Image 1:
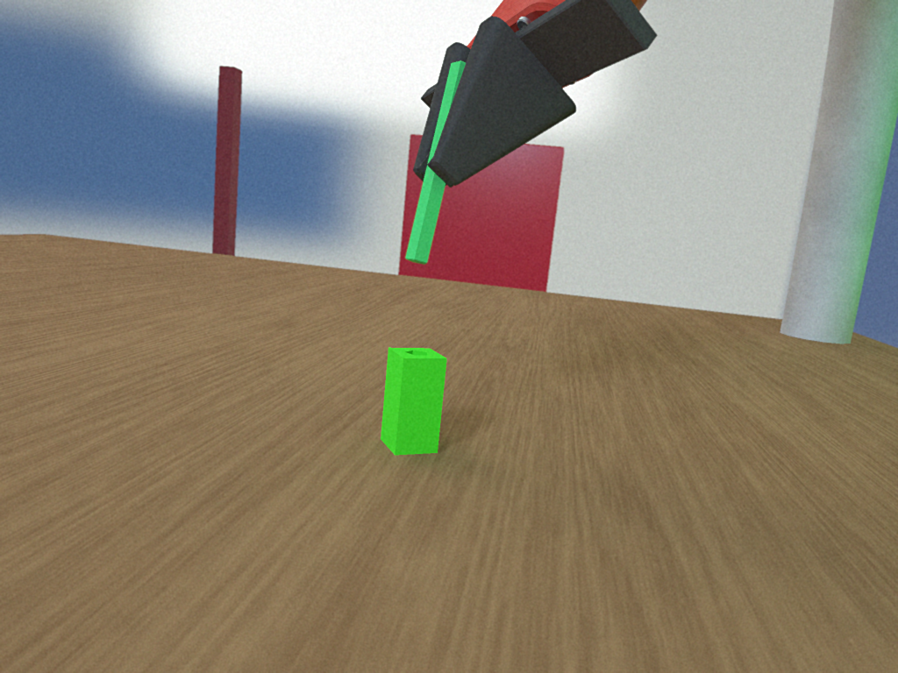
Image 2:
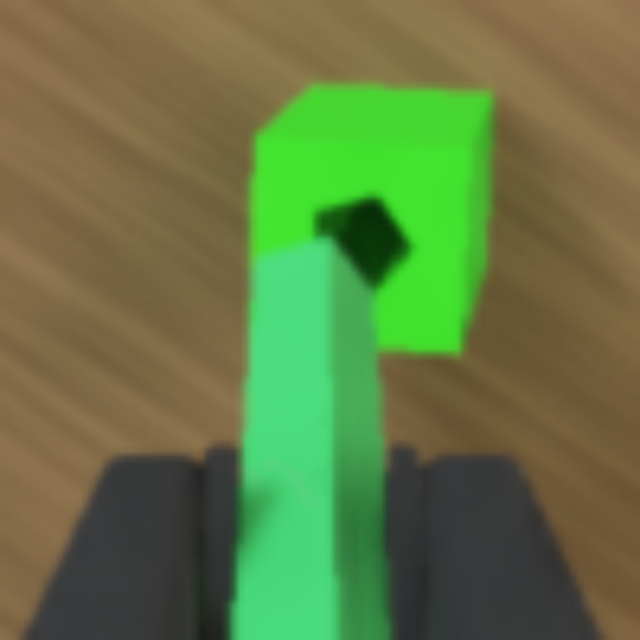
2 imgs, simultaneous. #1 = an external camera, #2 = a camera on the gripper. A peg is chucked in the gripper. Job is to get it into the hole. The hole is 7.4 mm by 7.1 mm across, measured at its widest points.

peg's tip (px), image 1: (416, 261)
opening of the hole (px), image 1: (417, 352)
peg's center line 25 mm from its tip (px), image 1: (435, 183)
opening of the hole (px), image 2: (358, 245)
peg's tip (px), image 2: (308, 292)
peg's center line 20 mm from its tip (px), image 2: (307, 458)
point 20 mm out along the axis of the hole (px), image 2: (322, 307)
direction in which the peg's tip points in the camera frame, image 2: [0.00, -0.49, 0.87]
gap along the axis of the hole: 29 mm
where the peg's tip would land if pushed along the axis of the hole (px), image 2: (363, 205)
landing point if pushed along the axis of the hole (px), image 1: (408, 352)

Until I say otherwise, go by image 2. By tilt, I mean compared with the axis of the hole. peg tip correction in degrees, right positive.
7

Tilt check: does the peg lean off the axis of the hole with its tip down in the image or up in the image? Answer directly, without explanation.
up

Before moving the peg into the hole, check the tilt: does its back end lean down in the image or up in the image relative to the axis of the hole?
down

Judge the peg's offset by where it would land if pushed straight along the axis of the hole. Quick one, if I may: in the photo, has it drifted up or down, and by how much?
Up, 3 mm

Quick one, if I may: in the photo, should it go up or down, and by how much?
Down, 3 mm

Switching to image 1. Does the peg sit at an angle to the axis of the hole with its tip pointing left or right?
left

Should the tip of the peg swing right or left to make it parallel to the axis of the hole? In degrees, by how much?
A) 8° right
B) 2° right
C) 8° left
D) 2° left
A
